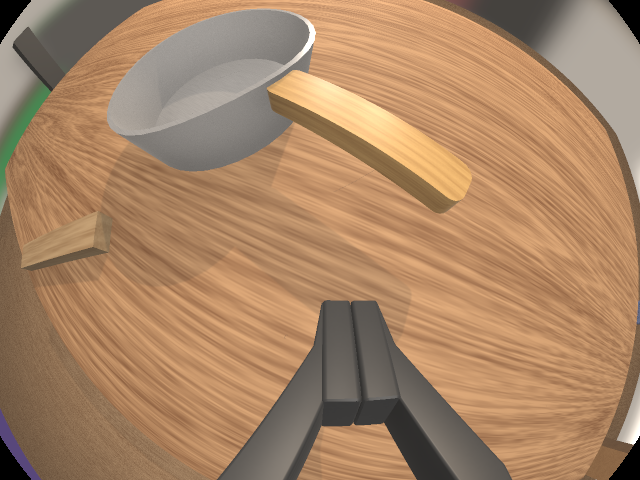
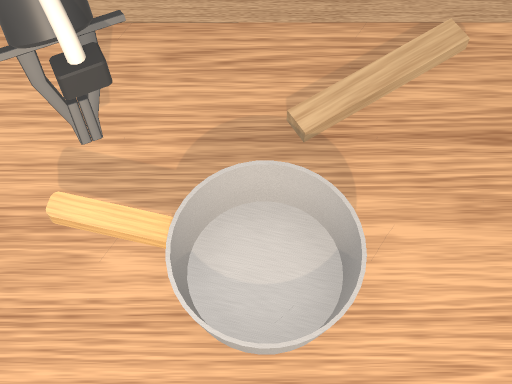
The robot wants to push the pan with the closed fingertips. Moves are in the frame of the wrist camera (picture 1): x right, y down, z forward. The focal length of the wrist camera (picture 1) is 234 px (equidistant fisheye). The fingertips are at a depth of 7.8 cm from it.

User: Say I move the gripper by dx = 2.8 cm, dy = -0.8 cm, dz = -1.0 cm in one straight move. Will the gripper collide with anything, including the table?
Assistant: No
